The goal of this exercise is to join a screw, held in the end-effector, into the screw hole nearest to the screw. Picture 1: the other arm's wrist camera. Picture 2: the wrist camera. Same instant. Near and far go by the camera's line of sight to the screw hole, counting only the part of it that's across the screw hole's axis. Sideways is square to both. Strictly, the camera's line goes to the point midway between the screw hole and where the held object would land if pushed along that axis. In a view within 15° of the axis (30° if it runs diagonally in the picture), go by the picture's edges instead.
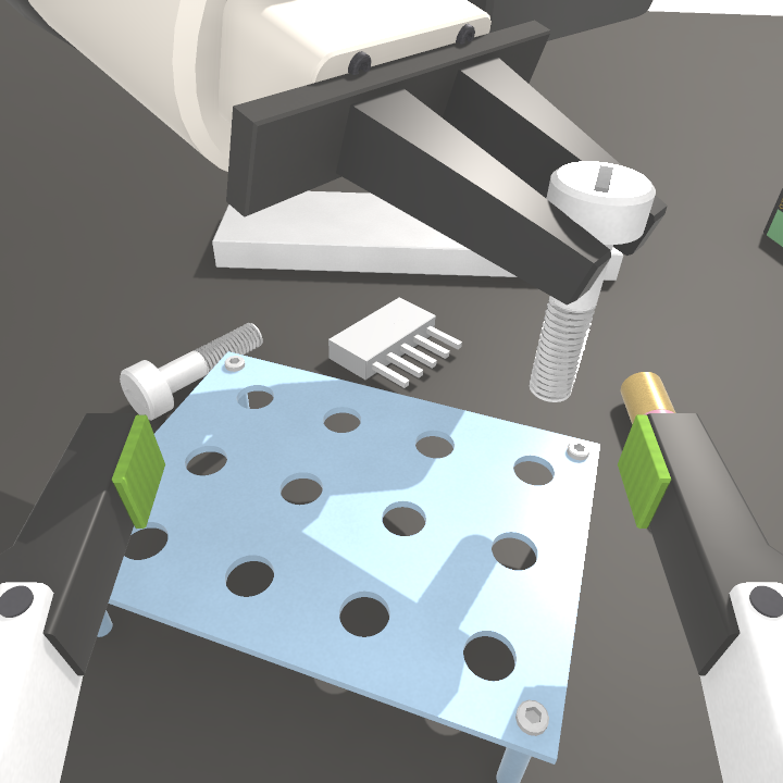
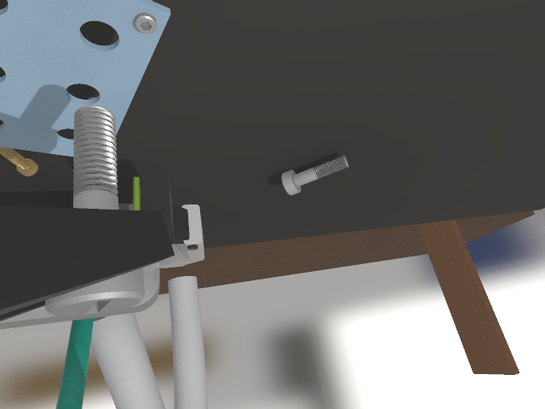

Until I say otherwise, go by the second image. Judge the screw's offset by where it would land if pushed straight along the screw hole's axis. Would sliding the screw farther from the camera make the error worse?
Yes
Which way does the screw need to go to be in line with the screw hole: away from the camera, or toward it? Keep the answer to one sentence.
It needs to go toward the camera.
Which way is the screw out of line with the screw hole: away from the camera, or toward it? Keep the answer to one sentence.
It is out of line away from the camera.
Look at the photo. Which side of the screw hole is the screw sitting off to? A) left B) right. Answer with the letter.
A
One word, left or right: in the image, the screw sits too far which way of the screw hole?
left
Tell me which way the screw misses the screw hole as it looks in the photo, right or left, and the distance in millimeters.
Left, 1 millimeter
